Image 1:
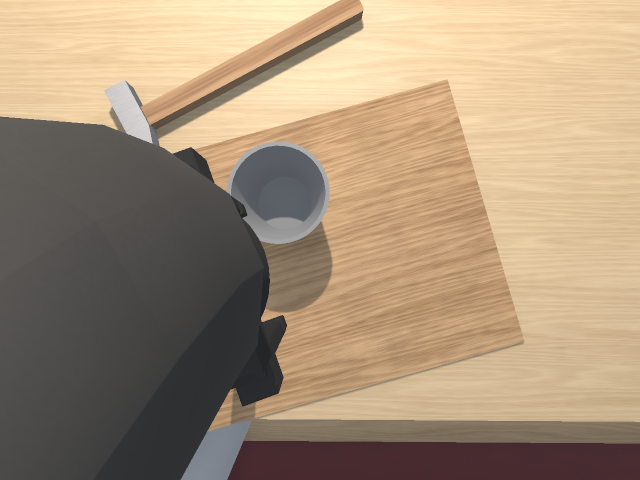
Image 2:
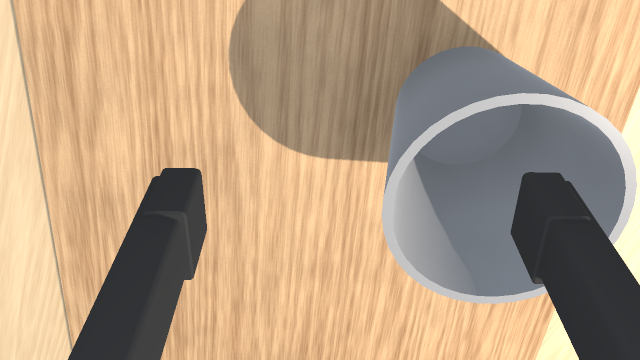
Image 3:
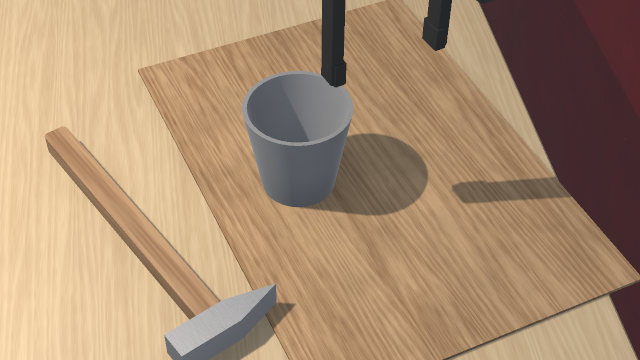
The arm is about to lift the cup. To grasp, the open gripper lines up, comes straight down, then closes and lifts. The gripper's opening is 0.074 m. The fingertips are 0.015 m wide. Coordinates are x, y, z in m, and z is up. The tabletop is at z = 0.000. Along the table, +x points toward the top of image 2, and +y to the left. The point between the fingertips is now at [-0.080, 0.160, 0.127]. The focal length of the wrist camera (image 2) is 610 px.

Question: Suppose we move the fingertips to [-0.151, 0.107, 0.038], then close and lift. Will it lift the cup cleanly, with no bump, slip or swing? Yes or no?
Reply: No
